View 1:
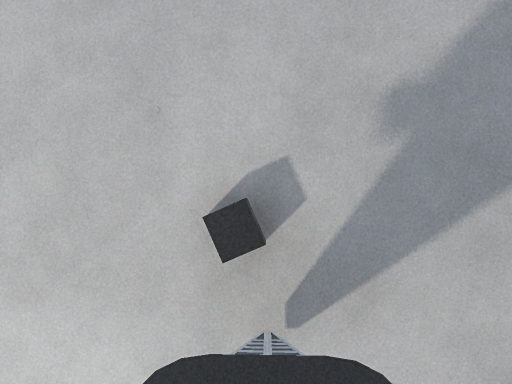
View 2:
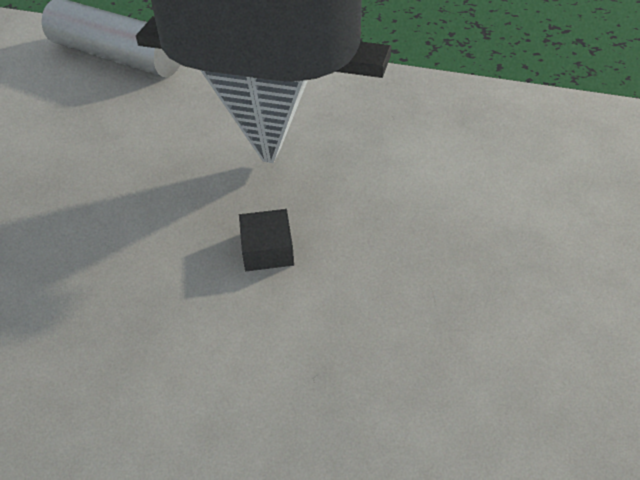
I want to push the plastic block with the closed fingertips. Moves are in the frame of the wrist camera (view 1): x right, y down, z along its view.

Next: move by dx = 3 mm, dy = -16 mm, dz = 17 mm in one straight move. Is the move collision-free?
No
